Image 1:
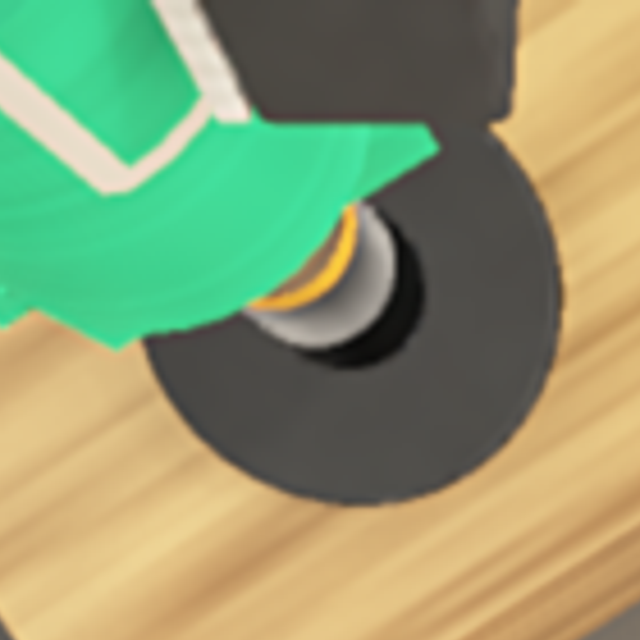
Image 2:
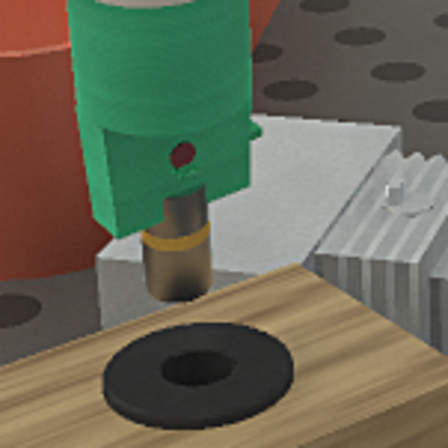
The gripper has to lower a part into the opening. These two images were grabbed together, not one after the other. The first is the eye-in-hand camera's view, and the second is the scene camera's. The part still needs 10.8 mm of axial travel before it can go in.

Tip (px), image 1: (315, 266)
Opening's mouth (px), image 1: (342, 287)
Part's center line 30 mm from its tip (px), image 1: (100, 60)
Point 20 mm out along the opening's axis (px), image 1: (228, 246)
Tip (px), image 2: (179, 283)
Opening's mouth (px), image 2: (198, 366)
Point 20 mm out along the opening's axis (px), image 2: (187, 209)
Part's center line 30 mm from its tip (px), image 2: (162, 56)
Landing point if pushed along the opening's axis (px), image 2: (185, 367)
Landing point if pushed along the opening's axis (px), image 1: (370, 287)

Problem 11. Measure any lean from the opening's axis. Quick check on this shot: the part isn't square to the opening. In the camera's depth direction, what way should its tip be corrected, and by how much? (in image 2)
Toward the camera, 9.4°

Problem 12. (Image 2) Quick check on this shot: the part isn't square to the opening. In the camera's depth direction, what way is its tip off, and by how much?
Away from the camera, 9.4°

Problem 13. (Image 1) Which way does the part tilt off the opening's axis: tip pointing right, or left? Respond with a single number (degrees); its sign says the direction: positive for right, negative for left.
+0.4

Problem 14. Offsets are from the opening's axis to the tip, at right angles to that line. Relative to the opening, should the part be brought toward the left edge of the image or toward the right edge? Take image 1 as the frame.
It should be brought toward the left edge.

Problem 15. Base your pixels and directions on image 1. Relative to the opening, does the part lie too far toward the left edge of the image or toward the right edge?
It lies too far toward the right edge.
